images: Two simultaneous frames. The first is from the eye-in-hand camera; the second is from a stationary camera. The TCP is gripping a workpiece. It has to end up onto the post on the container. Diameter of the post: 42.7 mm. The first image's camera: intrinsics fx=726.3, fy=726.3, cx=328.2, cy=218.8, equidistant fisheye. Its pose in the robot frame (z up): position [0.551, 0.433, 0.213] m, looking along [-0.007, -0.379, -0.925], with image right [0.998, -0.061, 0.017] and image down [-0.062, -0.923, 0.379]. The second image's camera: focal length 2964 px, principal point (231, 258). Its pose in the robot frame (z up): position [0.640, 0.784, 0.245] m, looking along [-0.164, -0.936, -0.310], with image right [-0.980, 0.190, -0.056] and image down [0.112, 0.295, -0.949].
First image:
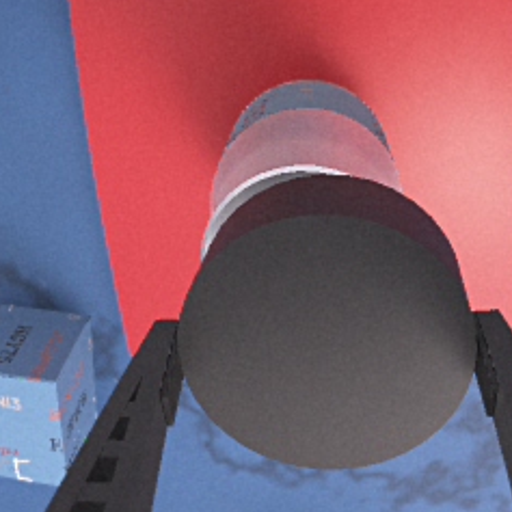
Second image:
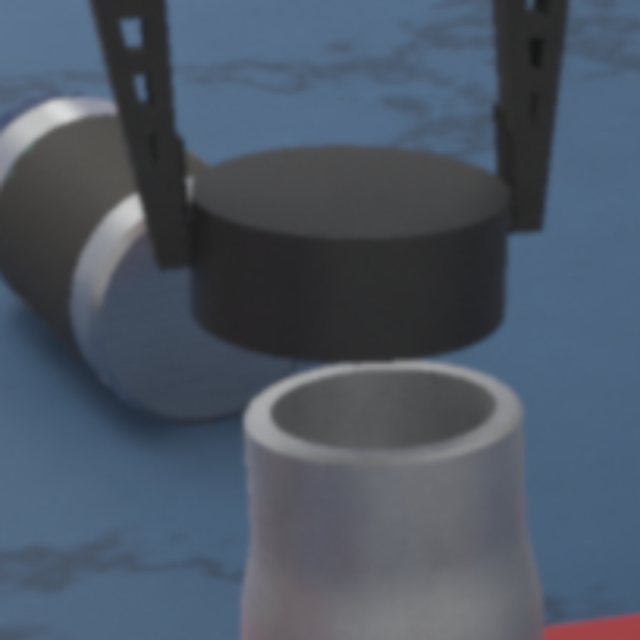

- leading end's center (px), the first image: (331, 299)
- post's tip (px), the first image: (304, 267)
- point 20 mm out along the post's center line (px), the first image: (302, 316)
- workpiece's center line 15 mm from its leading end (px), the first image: (327, 342)
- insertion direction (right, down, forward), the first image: [-0.02, -0.38, 0.93]
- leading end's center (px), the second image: (347, 310)
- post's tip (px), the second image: (382, 407)
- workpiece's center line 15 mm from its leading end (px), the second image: (349, 215)
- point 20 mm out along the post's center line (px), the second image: (377, 284)
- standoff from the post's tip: 16.9 mm
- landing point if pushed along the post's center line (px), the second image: (352, 414)
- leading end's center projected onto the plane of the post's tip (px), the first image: (329, 259)
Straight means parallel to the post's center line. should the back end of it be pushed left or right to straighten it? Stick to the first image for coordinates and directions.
right
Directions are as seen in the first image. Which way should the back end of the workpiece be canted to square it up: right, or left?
It should be canted right.
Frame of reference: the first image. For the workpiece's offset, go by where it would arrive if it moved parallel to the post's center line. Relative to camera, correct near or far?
Far
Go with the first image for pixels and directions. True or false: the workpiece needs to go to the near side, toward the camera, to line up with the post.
False
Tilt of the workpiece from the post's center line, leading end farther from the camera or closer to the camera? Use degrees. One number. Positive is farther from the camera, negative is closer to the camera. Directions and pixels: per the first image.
1
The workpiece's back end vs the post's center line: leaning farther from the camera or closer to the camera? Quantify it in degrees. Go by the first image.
closer, 1°
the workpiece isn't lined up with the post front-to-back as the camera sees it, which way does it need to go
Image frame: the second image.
back, away from the camera
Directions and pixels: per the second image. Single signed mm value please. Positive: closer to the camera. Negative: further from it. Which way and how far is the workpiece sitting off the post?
2.5
